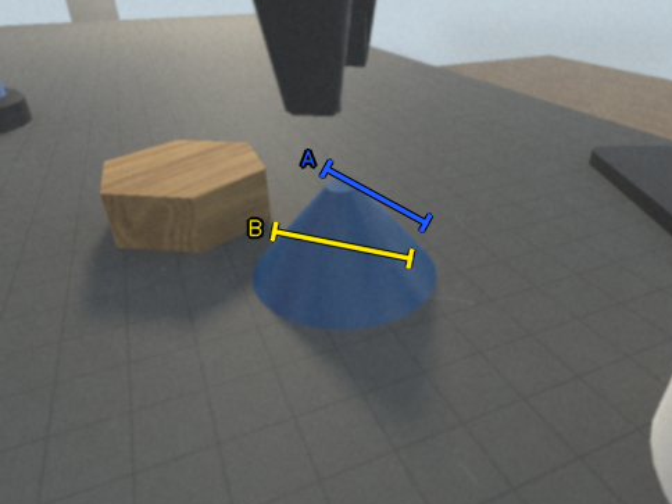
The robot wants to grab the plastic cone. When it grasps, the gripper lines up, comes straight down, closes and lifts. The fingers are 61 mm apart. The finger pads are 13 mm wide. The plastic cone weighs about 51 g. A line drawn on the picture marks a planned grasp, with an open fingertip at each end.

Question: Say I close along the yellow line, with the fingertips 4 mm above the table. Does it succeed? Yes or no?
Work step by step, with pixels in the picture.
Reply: Open fingertips: (274, 231) and (410, 258)
Way in: a finger hits the plastic cone at (408, 246).
Answer: No
